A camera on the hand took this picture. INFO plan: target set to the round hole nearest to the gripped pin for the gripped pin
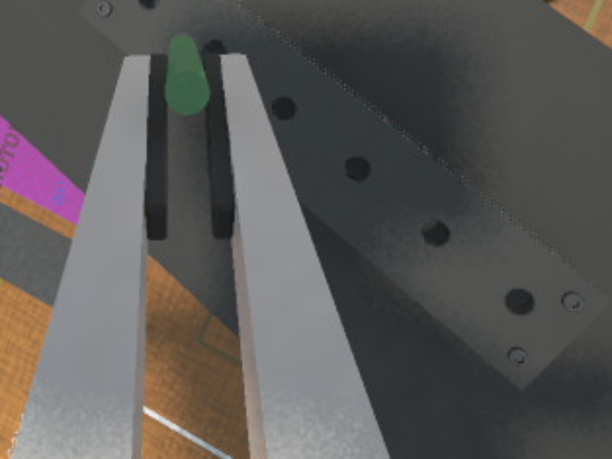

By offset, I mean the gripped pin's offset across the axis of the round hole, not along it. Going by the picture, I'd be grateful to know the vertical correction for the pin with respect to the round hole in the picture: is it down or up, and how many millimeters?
Down, 1.3 mm
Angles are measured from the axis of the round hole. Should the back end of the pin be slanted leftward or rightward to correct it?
It should be slanted leftward.
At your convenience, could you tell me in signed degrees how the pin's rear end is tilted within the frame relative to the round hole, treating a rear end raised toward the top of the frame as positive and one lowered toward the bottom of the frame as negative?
-6°
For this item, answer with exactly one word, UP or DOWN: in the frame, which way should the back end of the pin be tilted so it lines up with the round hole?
UP
